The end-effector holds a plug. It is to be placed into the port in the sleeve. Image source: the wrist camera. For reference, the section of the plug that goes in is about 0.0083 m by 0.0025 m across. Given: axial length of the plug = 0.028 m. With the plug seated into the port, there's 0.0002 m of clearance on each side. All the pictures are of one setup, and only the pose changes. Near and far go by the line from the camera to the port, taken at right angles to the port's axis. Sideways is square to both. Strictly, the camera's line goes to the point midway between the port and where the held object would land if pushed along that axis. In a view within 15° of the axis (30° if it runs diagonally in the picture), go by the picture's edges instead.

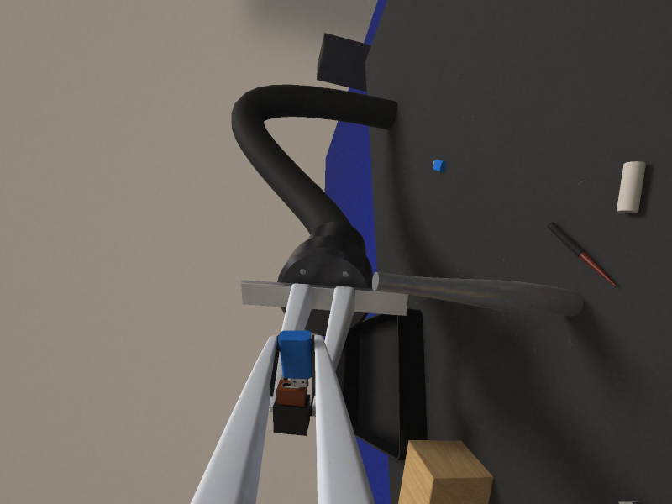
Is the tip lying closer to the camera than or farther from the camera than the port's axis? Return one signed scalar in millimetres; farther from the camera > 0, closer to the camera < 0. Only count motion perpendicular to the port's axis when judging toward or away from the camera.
-1.8

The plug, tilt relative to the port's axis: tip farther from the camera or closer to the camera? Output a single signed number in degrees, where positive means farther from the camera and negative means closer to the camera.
5

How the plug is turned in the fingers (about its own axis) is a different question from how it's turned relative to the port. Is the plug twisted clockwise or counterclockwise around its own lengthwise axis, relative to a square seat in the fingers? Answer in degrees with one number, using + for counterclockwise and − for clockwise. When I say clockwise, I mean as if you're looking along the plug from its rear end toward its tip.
-8

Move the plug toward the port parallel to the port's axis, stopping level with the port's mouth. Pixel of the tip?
[299, 387]

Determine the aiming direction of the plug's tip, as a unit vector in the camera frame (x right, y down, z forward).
[0.04, 0.92, 0.40]

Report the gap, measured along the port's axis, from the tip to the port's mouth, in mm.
1.3

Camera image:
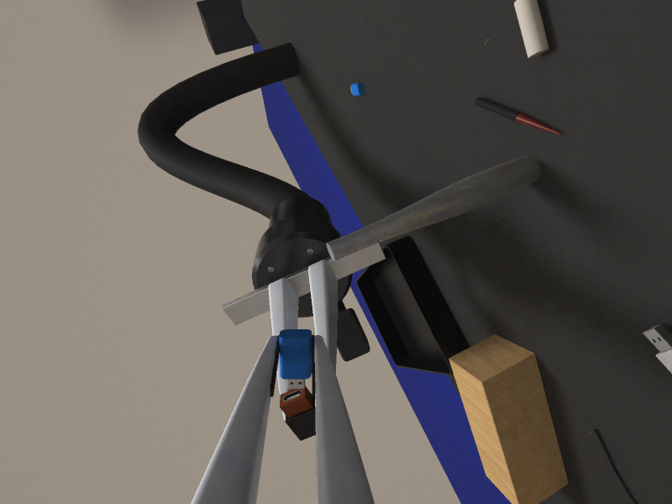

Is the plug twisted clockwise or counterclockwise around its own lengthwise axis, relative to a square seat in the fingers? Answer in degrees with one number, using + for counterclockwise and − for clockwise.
0

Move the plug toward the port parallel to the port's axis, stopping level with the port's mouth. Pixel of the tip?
[299, 392]

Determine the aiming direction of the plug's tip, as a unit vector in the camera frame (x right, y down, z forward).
[-0.03, 0.95, 0.31]

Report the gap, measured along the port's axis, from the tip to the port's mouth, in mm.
3.7

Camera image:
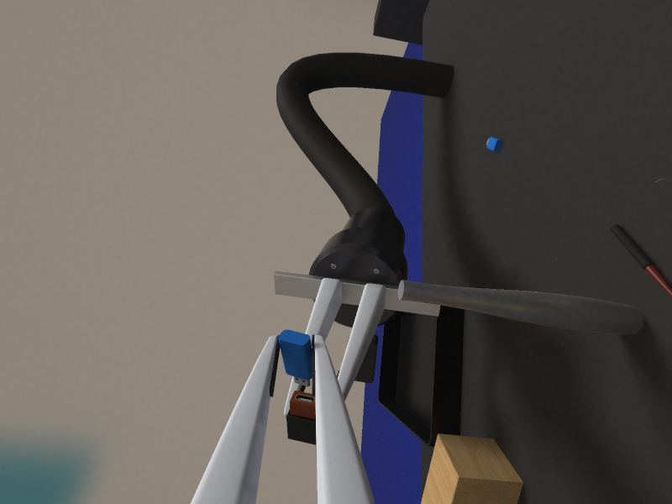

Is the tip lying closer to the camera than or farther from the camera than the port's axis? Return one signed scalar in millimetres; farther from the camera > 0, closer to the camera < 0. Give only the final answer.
1.0

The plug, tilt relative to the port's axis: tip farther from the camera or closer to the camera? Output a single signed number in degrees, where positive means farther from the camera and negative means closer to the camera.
3

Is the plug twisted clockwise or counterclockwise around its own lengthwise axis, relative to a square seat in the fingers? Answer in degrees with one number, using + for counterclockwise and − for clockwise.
-28

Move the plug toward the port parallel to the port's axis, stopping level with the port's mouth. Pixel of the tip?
[303, 397]

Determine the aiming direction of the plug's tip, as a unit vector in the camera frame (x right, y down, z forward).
[0.08, 0.88, 0.47]

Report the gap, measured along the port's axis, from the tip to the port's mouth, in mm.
8.8
